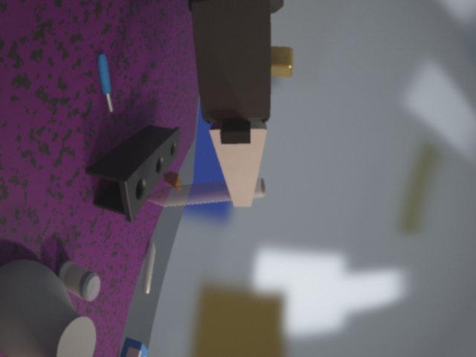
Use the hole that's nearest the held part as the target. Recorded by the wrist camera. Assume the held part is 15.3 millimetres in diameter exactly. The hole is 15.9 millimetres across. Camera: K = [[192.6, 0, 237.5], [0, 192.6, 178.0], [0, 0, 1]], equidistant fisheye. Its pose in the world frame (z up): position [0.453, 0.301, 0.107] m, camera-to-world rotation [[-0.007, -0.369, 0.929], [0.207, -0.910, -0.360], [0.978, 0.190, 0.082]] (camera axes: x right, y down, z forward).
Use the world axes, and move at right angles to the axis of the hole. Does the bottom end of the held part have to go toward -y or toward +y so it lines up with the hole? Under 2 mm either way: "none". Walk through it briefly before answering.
Move toward the bottom of the picture ≈ -6.0 mm, along [-0.52, -0.85, 0.00]
Move further from the camera ≈ -1.3 mm, along [0.85, -0.52, 0.00]
y: -6.0 × -0.85 + -1.3 × -0.52 = 5.8 mm
Answer: +y
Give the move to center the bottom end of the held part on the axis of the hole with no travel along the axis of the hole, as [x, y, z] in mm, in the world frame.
[2.0, 5.8, 0.0]
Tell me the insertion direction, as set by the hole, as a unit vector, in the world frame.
[0.00, 0.00, -1.00]
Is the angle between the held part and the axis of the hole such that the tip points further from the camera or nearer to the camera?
further
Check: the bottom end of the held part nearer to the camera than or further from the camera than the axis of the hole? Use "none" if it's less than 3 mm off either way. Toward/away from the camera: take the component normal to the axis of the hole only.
none
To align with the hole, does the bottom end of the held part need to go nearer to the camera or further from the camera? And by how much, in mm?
1.3 mm nearer
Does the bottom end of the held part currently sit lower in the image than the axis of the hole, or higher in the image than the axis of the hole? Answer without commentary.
lower
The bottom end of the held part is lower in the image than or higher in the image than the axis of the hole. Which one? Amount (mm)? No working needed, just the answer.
6.0 mm lower
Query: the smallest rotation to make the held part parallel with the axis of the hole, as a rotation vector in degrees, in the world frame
[16, -6, 0]
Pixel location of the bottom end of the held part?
(147, 198)
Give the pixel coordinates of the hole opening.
(140, 188)
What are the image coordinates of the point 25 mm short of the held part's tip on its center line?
(176, 195)
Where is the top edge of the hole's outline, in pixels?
(142, 179)
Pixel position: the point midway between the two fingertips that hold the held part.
(243, 194)
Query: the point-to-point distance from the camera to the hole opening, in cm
16.4 cm
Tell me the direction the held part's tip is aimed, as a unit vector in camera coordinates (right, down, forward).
[-0.99, 0.10, -0.07]
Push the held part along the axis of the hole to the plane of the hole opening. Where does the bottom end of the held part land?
(139, 196)
